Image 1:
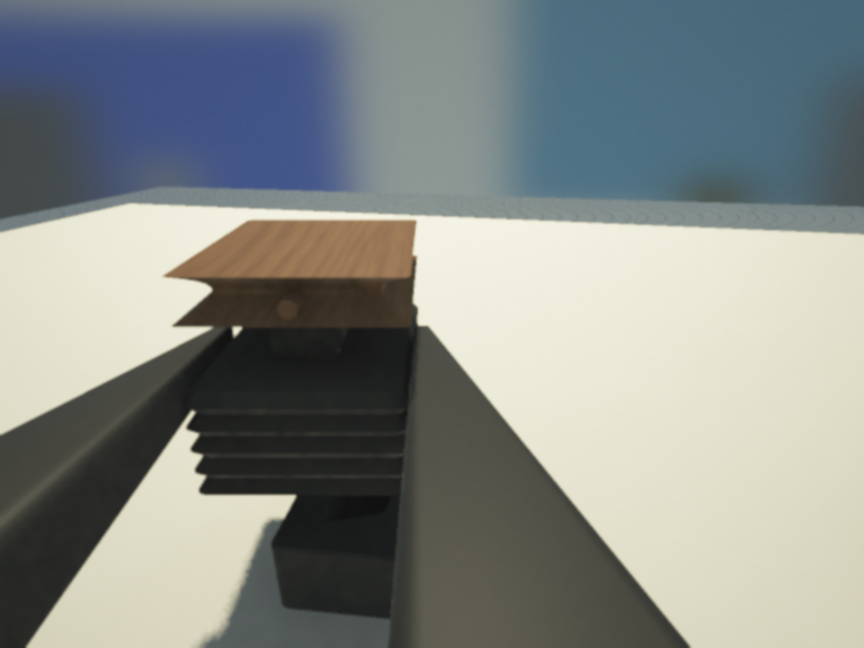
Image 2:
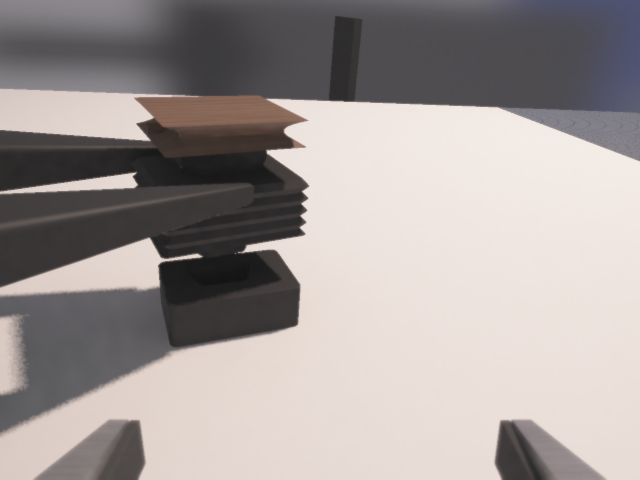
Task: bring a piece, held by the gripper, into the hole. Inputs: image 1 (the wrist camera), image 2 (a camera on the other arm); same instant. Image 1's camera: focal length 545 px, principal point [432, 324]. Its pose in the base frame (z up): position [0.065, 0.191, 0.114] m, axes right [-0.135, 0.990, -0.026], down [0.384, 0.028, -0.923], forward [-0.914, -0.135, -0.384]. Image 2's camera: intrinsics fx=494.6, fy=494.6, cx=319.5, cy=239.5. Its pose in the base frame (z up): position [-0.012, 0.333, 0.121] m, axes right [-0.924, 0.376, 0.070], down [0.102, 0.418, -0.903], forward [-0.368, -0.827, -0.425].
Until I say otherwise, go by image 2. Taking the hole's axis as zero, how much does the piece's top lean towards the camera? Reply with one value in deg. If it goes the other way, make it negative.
1
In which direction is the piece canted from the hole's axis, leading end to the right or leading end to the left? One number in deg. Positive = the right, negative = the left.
-1
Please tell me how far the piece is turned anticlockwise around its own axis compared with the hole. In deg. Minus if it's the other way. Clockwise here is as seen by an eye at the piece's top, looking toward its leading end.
8
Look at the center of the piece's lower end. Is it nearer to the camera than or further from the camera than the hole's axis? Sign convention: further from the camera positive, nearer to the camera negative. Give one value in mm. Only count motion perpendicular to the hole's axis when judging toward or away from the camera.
8.8
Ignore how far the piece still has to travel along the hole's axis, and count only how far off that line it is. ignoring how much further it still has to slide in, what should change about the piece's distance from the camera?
make it closer
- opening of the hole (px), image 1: [364, 486]
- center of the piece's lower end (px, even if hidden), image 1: [331, 456]
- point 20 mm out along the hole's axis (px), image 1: [358, 422]
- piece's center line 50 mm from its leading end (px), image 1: [316, 276]
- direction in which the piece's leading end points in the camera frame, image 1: [0.00, 0.92, 0.38]
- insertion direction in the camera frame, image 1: [0.03, 0.92, 0.38]
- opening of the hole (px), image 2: [221, 273]
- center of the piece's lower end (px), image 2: [219, 247]
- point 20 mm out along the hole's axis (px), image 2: [220, 229]
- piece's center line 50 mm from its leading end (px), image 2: [219, 129]
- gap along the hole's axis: 7.9 mm
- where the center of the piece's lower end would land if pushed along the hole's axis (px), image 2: [220, 263]
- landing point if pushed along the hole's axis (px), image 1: [334, 480]
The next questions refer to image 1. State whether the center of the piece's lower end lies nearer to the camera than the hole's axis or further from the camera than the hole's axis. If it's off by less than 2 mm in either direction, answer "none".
further
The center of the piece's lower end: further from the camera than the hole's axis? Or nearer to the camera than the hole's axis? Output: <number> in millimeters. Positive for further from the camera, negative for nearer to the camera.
4.2
